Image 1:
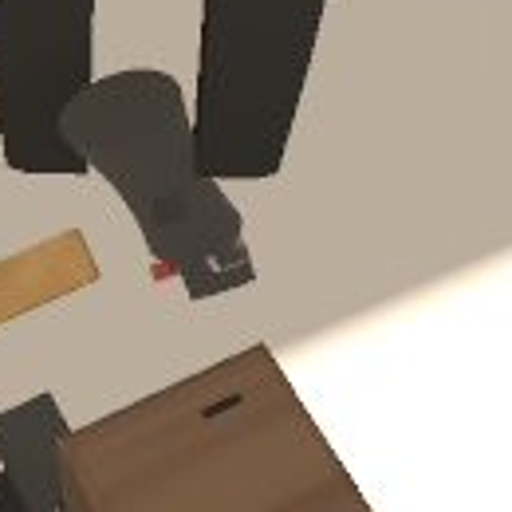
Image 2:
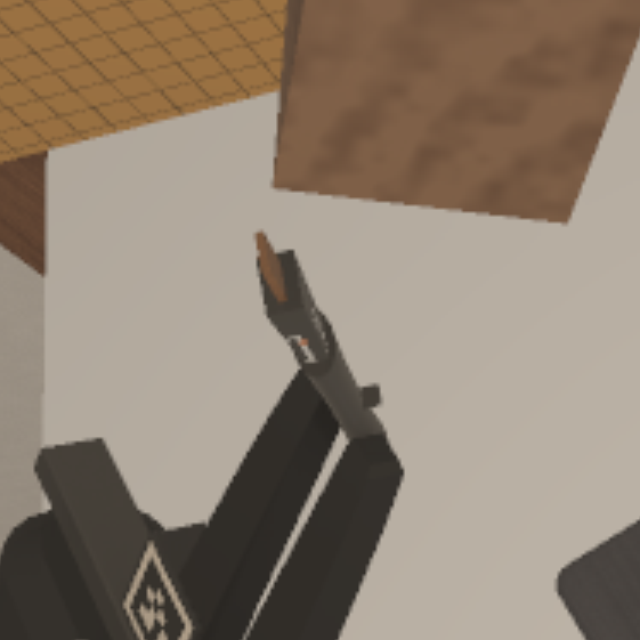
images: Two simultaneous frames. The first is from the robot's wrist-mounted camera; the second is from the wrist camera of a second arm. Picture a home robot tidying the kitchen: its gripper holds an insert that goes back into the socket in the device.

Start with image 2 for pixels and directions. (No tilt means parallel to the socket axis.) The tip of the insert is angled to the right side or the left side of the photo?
It is angled to the left side.
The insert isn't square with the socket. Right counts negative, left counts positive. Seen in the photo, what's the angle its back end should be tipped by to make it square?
15°
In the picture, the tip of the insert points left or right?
left
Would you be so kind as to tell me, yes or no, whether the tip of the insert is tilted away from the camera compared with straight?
No
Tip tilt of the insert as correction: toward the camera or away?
As correction, the tip should be tilted 19° away from the camera.
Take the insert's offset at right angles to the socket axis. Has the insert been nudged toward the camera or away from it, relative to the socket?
Toward it
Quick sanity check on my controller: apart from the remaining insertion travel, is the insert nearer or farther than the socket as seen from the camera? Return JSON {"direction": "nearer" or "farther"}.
{"direction": "nearer"}
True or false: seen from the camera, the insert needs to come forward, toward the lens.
False
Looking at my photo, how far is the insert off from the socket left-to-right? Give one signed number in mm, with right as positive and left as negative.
-4.5 mm
